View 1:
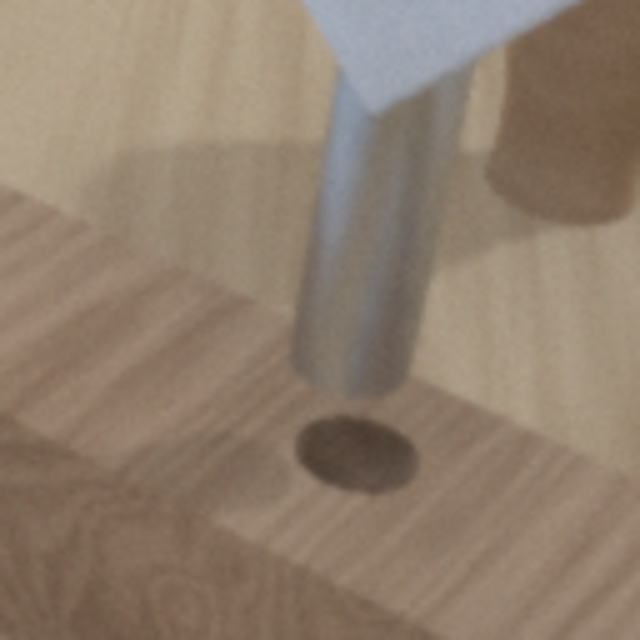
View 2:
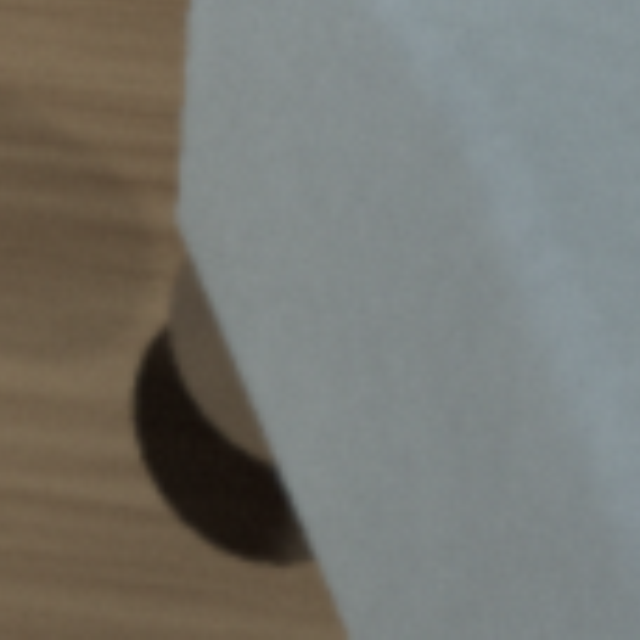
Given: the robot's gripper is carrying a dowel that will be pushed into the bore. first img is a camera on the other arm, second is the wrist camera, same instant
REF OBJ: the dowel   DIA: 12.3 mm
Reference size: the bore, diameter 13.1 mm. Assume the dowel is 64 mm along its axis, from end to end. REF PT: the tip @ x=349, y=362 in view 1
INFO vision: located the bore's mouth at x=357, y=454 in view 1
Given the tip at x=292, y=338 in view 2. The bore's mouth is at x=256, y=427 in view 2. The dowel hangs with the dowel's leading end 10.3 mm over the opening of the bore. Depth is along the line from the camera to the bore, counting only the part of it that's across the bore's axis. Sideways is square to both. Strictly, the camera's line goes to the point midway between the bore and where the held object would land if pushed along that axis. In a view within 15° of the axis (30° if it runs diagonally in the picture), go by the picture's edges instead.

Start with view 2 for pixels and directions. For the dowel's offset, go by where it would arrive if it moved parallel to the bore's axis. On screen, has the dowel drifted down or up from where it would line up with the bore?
Up
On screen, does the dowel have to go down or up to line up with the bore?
Down
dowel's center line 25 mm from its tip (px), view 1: x=394, y=127
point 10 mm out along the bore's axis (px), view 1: x=376, y=371
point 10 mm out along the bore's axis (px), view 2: x=313, y=397
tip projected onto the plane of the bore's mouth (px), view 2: x=235, y=372
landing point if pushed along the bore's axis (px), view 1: x=330, y=447
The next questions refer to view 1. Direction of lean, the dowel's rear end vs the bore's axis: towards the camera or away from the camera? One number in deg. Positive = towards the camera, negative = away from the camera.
-1
